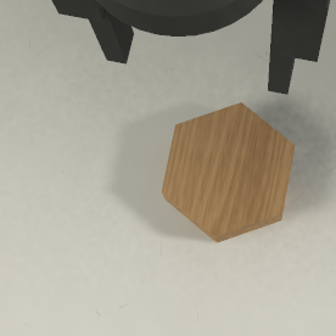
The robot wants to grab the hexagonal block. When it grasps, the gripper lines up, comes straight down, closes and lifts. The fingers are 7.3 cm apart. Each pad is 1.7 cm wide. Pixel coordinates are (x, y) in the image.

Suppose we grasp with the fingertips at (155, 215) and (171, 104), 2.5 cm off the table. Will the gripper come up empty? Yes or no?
Yes
